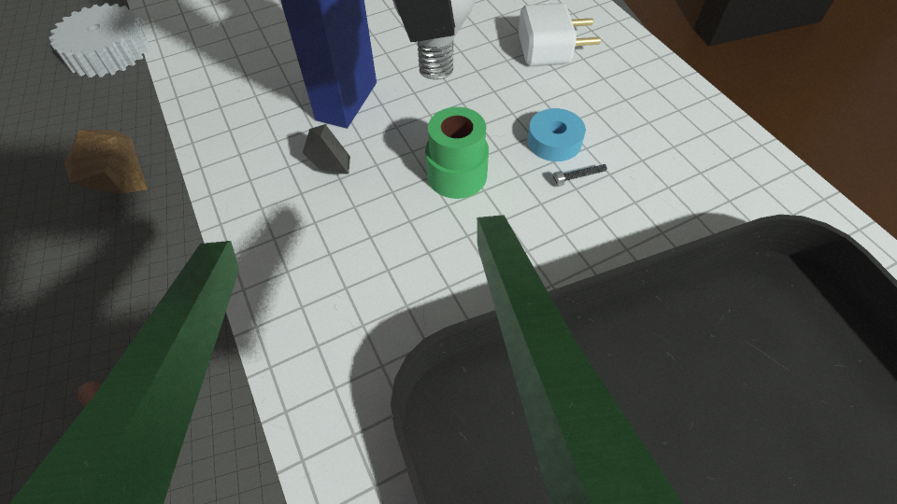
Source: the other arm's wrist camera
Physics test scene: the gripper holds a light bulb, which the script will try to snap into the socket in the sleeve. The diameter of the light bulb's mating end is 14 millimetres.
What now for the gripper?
Swing the light bulb's tail end 7° closer to the camera, pivoting on its bottom. Move the light bulb 8.4 mm right and 11.5 mm farther from the camera. Then push it straight in.
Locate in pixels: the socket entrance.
x=457, y=126
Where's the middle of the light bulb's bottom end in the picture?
x=436, y=70
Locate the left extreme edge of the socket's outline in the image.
x=440, y=127
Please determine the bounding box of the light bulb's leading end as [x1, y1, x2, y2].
[419, 61, 453, 80]
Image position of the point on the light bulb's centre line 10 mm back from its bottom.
x=435, y=47
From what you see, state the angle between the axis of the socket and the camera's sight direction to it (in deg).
46°
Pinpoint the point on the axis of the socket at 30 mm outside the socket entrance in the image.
x=457, y=74
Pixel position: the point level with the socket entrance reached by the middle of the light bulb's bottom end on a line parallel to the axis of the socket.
x=439, y=144
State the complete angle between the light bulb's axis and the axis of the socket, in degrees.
7°
